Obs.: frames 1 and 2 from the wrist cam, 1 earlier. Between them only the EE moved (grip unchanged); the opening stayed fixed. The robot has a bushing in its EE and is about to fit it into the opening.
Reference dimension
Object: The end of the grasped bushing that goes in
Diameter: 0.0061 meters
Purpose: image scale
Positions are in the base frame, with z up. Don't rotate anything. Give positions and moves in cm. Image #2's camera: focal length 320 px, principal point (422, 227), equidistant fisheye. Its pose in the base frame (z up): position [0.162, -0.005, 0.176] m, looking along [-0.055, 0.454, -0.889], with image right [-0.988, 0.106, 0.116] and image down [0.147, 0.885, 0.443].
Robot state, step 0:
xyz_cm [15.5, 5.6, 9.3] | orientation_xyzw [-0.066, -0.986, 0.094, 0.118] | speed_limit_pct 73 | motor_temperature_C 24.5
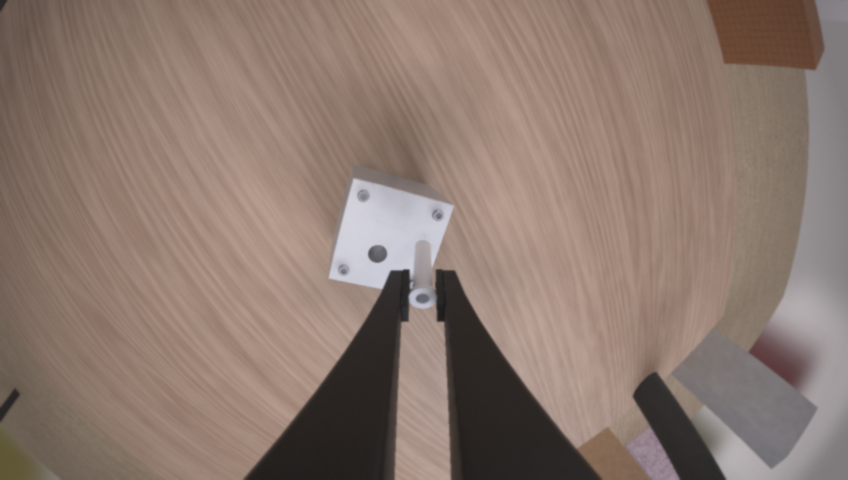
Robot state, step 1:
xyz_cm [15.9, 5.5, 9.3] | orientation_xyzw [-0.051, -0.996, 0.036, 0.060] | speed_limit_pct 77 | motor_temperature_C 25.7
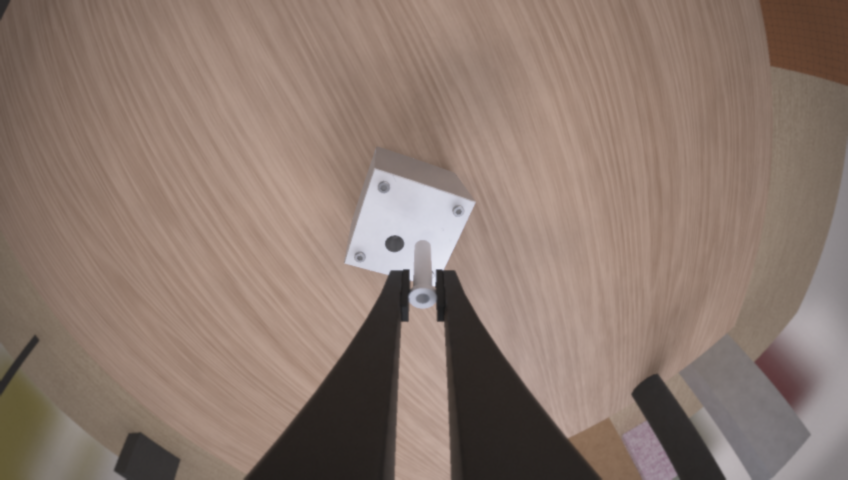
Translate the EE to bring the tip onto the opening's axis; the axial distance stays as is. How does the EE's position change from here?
[1.0, 0.3, 0.0]

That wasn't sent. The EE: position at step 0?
[15.5, 5.6, 9.3]

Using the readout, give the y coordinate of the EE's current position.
5.5

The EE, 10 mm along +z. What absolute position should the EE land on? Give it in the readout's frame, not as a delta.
[15.9, 5.5, 10.3]
